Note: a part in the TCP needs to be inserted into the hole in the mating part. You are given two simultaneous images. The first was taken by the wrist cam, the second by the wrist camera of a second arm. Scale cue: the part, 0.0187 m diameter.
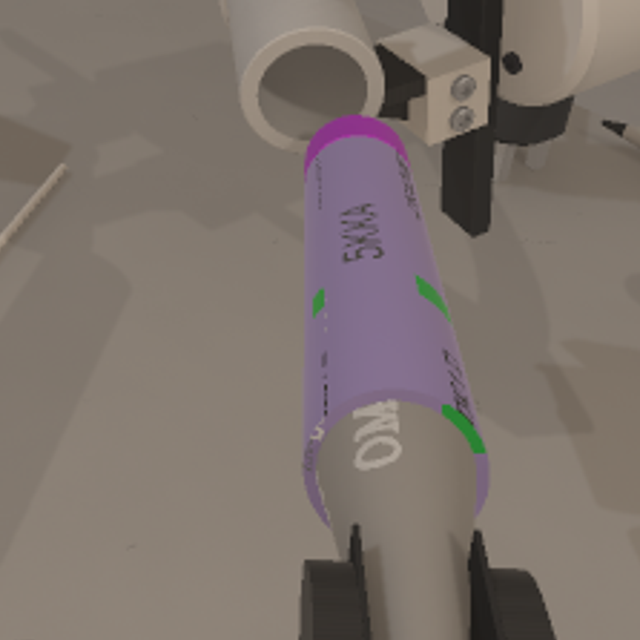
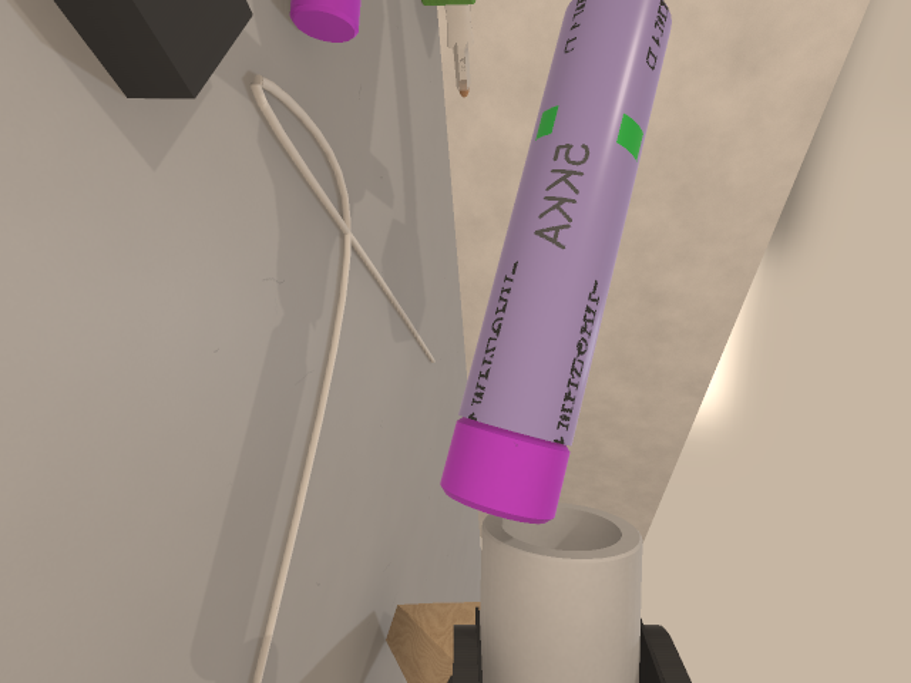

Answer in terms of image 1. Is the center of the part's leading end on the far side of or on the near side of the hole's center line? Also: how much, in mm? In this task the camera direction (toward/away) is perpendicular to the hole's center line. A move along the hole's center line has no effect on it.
13.1 mm to the far side

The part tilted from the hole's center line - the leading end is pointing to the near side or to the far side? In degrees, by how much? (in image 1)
15° to the far side

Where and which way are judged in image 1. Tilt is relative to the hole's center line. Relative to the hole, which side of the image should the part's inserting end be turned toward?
Left

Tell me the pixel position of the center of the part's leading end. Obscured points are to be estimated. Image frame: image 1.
[355, 162]

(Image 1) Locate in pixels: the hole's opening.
[312, 93]

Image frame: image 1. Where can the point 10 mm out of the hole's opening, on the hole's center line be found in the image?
[320, 122]

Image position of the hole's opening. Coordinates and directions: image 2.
[559, 526]

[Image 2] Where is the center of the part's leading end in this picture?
[495, 505]

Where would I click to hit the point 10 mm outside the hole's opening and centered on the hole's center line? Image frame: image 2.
[561, 468]

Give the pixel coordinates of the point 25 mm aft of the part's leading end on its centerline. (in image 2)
[533, 354]

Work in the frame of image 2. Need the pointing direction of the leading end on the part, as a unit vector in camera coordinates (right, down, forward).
[-0.26, 0.96, -0.11]

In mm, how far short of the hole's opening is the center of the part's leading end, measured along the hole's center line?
5.7 mm

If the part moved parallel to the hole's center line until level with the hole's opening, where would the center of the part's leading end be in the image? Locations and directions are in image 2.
[494, 540]

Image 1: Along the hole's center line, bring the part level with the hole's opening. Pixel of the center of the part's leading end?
[350, 145]
